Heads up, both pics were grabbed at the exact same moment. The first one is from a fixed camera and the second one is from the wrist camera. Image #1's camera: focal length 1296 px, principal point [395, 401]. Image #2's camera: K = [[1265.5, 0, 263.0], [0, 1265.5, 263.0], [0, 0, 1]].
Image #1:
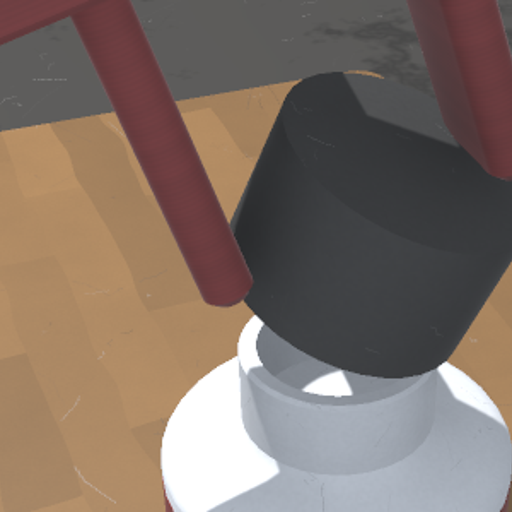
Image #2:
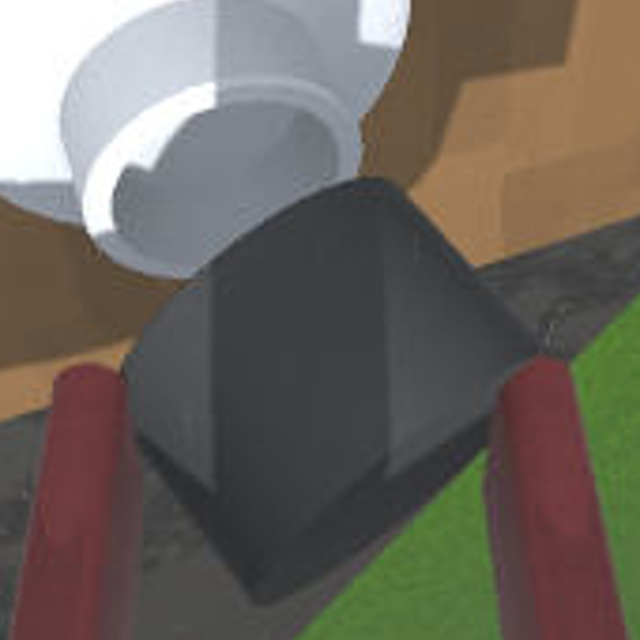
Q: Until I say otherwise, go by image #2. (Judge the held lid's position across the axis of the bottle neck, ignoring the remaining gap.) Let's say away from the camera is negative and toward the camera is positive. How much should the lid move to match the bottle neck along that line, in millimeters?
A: +3 mm
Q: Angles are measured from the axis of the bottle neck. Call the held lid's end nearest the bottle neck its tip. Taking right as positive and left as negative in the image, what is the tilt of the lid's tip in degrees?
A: -18°
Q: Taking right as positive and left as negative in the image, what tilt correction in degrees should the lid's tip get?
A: 18°
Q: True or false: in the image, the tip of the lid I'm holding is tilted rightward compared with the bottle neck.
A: False
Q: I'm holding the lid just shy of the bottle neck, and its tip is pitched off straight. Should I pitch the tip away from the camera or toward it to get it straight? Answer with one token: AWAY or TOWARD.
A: AWAY
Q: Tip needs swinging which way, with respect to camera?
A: Away from the camera.
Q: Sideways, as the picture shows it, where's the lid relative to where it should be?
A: Too far left
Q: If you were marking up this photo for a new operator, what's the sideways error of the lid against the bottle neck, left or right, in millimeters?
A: Left, 1 mm
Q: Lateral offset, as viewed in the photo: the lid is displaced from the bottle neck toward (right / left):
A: Left
